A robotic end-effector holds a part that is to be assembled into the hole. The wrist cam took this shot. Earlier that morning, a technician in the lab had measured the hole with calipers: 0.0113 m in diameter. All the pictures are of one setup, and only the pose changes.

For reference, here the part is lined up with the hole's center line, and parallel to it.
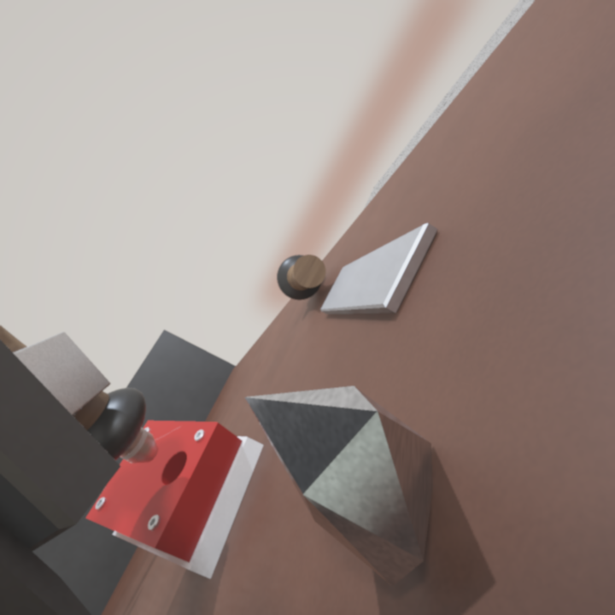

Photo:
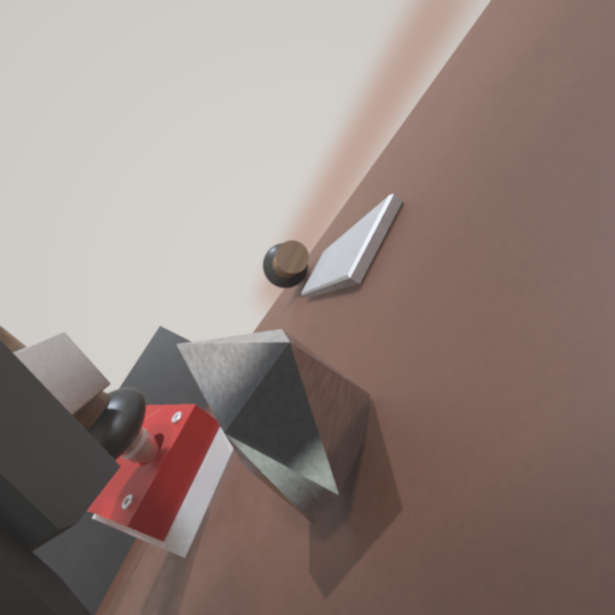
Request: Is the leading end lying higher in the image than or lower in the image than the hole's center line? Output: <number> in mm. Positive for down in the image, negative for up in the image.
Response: 1
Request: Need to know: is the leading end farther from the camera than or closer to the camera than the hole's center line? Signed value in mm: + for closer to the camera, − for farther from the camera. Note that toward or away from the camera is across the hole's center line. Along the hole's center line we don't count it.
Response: 5
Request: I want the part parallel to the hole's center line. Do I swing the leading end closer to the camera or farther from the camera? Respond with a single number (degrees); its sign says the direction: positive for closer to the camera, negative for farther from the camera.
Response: 0
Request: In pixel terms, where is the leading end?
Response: (152, 453)

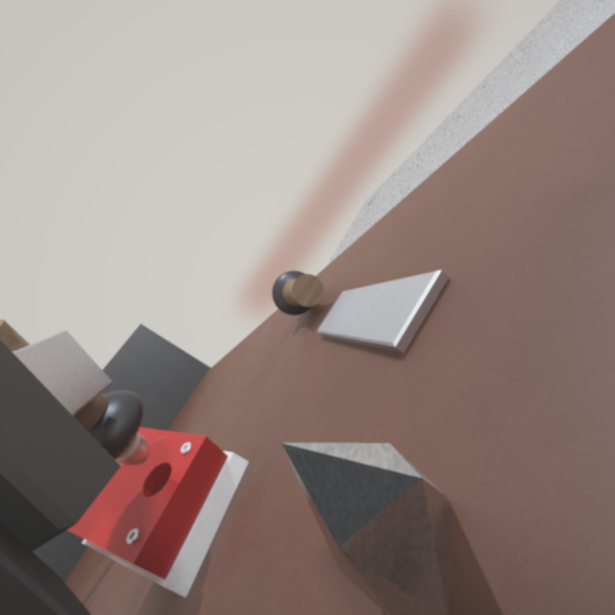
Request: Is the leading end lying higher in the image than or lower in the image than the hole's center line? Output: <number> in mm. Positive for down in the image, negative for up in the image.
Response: -3
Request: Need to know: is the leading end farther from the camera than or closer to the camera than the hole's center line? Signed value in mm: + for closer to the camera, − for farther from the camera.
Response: -2
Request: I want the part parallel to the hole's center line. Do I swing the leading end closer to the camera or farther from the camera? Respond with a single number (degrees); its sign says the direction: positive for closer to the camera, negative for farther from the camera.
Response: 1
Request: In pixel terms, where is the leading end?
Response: (143, 457)

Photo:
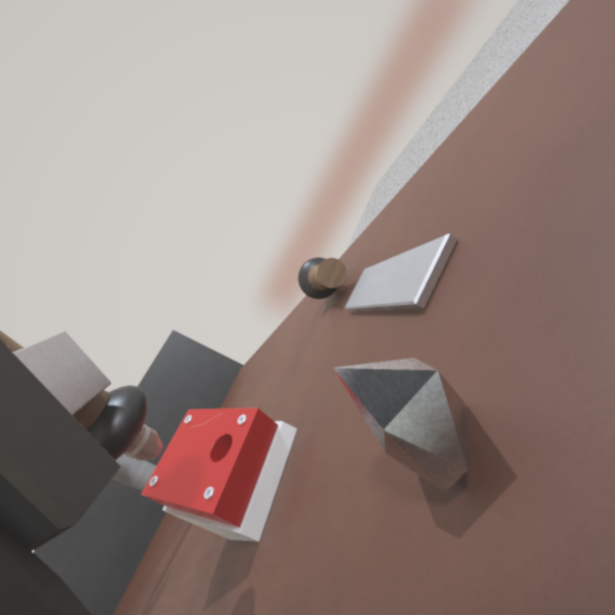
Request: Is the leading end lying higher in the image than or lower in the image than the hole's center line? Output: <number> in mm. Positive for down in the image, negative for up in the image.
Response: 12
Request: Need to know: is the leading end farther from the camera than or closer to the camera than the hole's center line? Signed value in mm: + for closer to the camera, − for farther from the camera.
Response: 5
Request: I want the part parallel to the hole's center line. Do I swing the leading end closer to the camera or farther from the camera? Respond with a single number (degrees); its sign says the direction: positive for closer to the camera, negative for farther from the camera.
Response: -2
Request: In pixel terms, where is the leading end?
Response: (157, 451)

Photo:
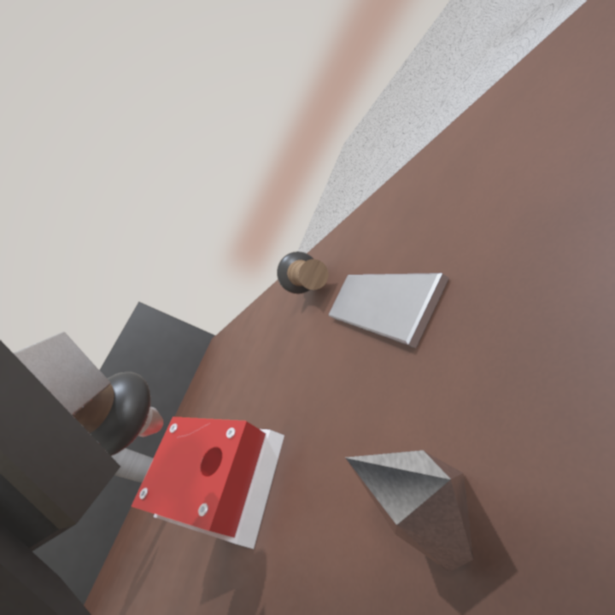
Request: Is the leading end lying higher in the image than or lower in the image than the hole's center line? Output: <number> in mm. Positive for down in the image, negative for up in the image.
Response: -3
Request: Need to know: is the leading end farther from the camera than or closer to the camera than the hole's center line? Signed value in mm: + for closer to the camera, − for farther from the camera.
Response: -4
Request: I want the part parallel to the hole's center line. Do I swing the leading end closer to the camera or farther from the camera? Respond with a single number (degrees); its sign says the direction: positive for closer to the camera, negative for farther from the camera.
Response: 8
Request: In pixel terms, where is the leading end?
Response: (157, 424)

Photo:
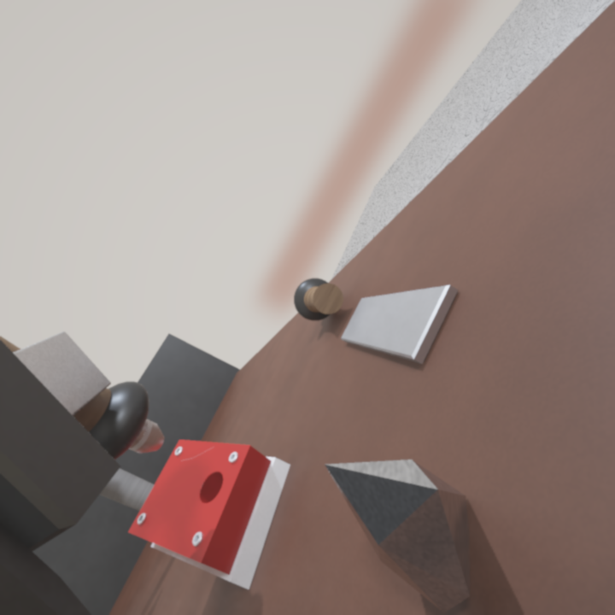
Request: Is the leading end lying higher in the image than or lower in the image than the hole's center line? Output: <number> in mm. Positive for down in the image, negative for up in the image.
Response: -3
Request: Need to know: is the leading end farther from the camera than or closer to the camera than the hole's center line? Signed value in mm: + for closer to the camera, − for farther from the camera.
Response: 0
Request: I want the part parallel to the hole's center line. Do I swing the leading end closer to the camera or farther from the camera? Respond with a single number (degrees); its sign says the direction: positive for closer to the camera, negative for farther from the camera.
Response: 2
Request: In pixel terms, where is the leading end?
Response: (158, 442)

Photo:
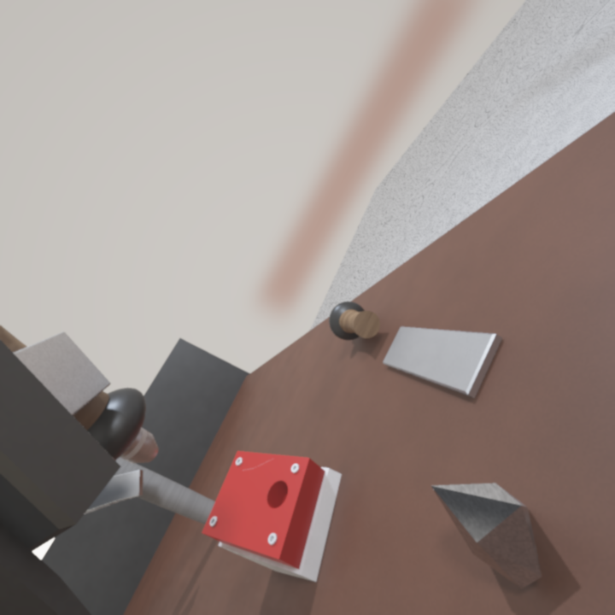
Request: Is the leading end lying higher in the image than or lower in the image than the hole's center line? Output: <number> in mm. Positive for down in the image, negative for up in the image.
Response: 11
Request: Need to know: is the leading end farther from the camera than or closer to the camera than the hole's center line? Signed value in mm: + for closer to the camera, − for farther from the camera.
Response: 1
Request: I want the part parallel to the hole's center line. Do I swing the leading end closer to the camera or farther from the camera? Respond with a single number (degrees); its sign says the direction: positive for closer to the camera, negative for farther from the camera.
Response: 0
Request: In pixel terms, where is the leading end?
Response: (152, 454)

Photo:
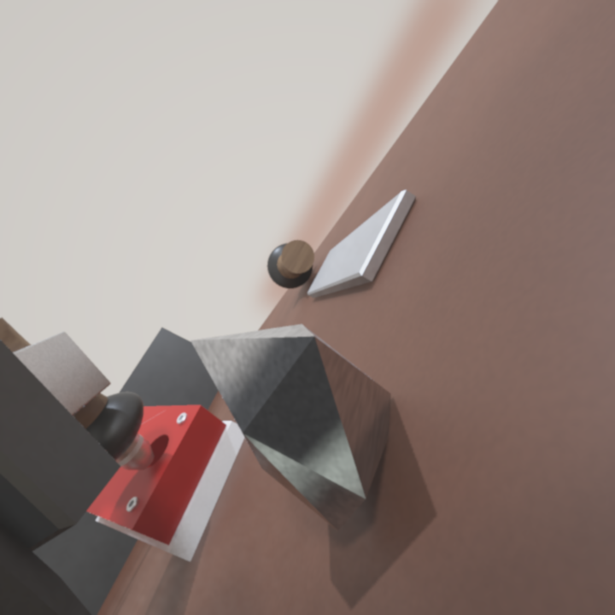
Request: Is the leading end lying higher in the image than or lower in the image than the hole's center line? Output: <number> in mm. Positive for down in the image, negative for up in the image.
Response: 4
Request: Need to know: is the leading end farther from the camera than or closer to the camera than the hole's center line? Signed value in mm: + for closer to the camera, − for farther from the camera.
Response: 3
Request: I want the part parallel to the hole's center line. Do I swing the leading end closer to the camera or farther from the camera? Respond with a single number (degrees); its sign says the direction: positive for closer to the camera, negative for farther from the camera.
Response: -2
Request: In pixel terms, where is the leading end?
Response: (147, 462)
